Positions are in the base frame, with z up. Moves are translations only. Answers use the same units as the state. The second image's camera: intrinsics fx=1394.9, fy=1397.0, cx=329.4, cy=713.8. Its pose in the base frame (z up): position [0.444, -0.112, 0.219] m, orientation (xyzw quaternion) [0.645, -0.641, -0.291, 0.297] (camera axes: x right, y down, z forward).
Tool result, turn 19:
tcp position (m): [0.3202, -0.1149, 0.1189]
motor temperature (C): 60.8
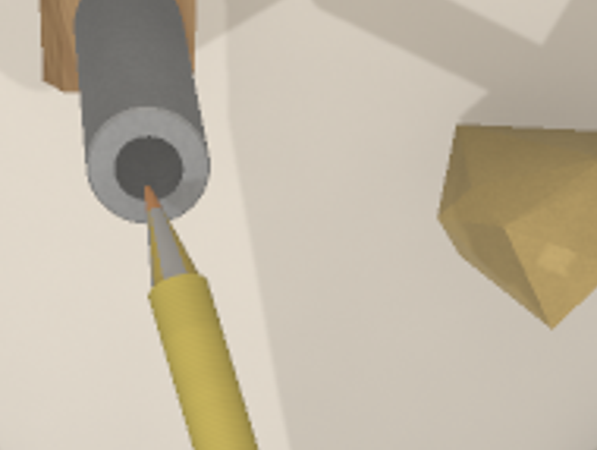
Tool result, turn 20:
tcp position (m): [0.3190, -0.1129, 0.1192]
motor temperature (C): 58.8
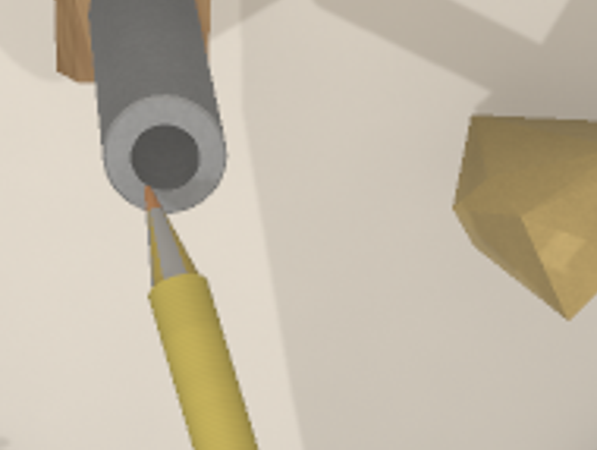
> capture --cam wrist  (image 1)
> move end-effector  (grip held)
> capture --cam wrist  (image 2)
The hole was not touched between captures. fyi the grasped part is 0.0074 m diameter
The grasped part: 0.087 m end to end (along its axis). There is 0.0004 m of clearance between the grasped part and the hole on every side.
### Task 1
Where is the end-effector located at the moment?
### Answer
[0.3190, -0.1129, 0.1192]
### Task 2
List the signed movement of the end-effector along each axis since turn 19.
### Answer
[-0.0012, 0.0020, 0.0003]
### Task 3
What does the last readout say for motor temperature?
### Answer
58.8 C
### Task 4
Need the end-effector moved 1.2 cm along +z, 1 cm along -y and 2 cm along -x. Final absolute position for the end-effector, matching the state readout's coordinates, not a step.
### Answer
[0.2990, -0.1229, 0.1312]
